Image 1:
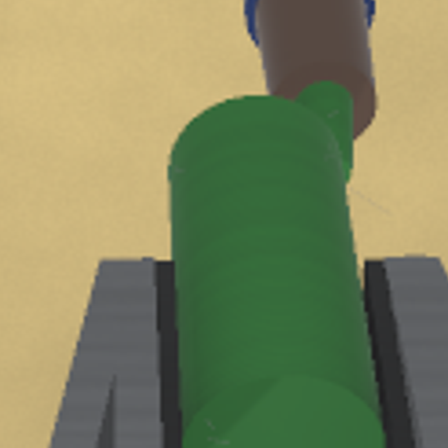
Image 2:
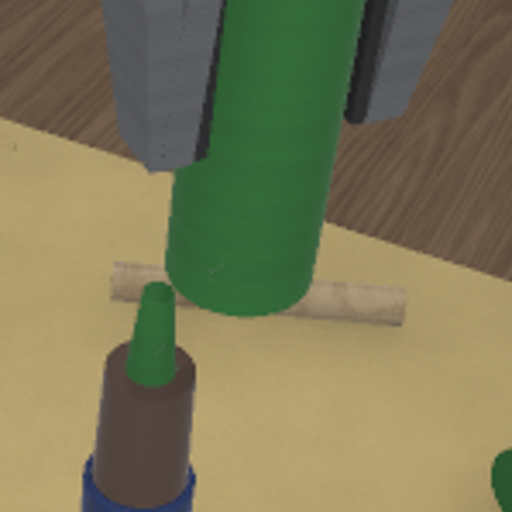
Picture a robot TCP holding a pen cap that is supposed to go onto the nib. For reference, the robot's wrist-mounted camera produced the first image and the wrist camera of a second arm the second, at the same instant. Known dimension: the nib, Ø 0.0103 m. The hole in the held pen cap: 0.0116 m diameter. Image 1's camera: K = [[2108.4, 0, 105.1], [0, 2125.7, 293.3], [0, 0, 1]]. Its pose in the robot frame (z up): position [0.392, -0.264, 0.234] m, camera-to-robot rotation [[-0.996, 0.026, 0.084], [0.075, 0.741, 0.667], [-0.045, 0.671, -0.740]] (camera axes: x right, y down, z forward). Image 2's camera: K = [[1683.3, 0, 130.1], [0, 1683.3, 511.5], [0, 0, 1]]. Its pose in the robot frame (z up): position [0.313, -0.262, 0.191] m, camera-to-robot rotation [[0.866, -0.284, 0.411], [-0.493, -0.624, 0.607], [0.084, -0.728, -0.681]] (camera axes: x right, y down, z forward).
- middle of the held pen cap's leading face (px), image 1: (254, 166)
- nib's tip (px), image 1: (333, 173)
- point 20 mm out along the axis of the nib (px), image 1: (356, 327)
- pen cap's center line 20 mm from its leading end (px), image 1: (269, 323)
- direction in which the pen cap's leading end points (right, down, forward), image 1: [0.00, -0.62, 0.78]
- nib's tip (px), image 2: (158, 291)
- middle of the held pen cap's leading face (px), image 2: (238, 270)
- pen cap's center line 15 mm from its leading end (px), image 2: (257, 137)
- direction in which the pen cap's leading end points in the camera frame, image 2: [-0.07, 0.67, 0.73]
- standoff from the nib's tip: 3 mm
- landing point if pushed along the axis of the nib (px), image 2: (235, 292)
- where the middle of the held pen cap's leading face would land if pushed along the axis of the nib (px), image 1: (252, 147)
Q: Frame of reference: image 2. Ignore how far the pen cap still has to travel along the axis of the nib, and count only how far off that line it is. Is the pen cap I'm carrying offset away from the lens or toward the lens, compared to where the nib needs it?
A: It's offset away from the lens.
